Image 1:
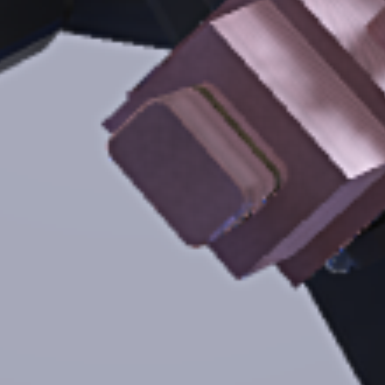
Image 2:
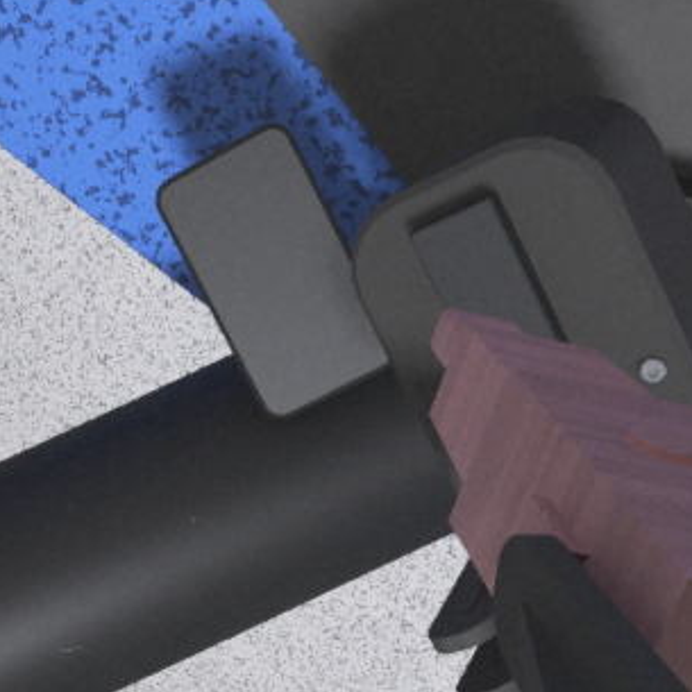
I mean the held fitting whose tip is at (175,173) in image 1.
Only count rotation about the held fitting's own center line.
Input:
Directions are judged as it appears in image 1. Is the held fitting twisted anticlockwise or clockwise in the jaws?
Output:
Anticlockwise
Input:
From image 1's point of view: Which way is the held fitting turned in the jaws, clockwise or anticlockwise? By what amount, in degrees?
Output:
Anticlockwise, 13 degrees
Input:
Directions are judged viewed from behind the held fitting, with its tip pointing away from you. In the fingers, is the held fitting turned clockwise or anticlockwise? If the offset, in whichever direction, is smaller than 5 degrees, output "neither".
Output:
Clockwise
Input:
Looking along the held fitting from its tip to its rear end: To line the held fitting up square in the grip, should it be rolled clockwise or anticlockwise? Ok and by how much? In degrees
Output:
Clockwise, 13 degrees
